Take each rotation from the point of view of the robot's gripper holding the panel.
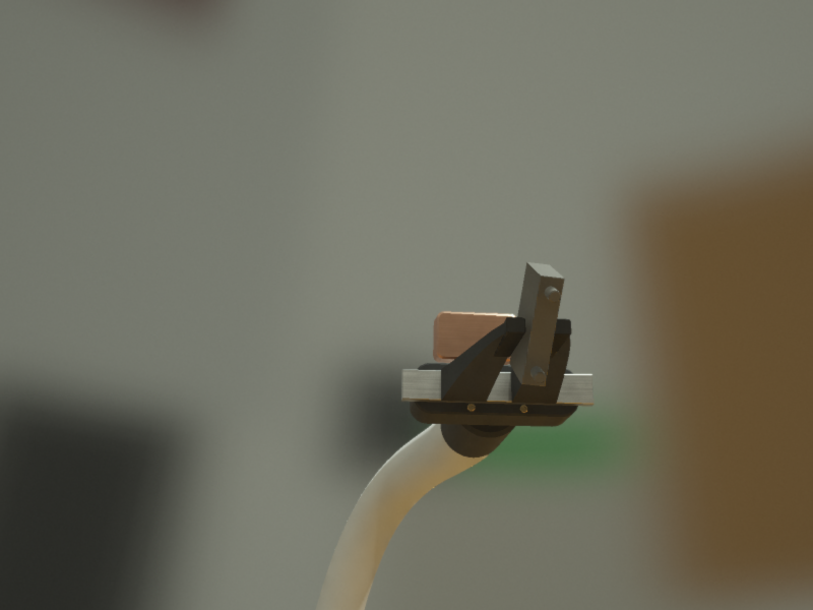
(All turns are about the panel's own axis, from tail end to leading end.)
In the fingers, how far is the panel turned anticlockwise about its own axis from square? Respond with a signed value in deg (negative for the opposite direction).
+5
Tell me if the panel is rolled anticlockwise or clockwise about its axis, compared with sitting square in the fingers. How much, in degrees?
5° anticlockwise
